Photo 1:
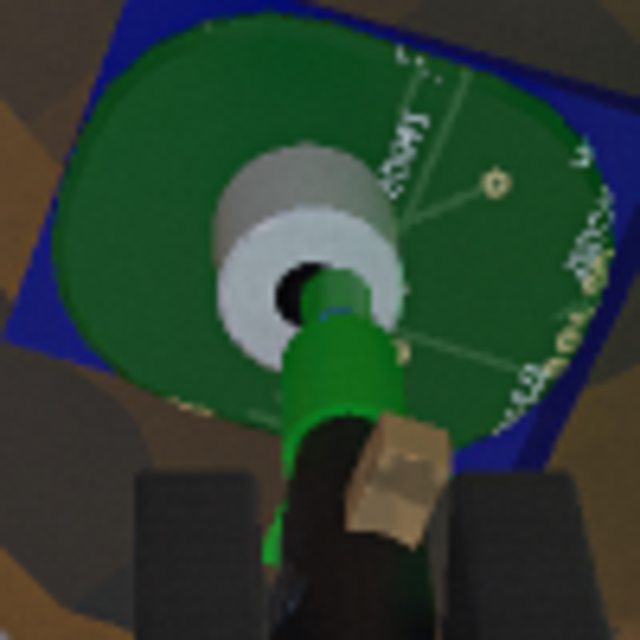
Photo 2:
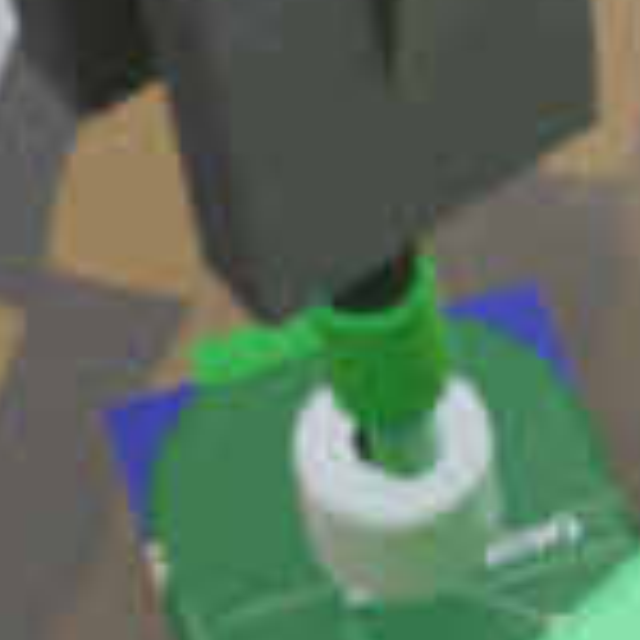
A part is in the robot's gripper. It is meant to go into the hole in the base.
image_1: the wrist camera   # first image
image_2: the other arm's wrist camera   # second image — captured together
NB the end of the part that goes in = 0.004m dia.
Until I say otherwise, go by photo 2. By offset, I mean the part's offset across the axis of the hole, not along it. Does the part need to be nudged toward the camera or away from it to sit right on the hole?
Away from it
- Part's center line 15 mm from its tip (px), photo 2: [373, 302]
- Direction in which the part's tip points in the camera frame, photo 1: [0.02, -0.56, 0.83]
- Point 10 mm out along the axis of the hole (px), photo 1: [320, 379]
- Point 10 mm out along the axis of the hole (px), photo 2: [374, 341]
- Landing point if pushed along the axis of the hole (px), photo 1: [336, 294]
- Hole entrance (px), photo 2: [391, 438]
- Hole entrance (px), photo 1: [311, 296]
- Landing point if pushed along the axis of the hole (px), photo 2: [407, 454]
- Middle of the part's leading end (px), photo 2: [407, 451]
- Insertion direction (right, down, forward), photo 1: [0.00, -0.53, 0.85]
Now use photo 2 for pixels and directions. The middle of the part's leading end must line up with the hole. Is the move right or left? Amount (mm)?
Left, 1 mm
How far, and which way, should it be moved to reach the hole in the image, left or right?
1 mm left
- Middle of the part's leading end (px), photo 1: [336, 297]
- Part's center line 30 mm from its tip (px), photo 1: [354, 587]
